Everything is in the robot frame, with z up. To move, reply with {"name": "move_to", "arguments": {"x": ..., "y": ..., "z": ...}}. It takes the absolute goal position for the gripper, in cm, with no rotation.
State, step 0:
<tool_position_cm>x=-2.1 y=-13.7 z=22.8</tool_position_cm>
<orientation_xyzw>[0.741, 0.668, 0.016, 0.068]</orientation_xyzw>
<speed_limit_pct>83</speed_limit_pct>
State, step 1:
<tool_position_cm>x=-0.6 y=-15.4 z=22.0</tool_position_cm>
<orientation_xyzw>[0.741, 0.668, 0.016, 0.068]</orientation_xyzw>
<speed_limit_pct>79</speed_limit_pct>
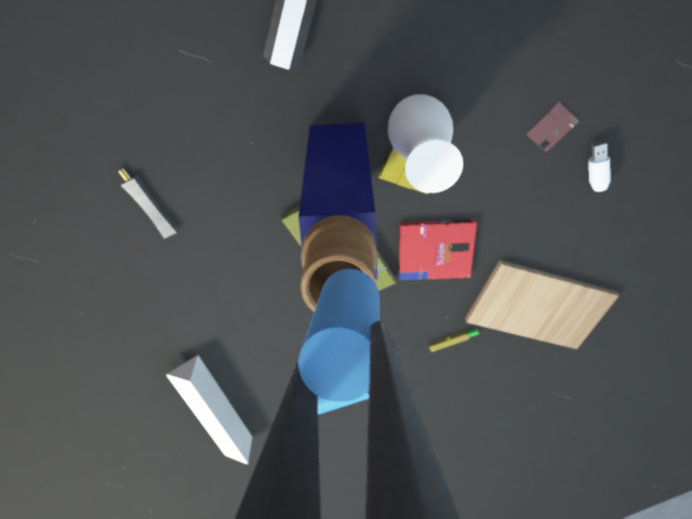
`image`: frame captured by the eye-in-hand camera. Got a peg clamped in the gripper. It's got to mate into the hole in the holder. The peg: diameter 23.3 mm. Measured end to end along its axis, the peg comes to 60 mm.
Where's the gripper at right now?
x=-0.6 y=-15.4 z=22.0

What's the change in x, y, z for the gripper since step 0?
x=1.5 y=-1.7 z=-0.8
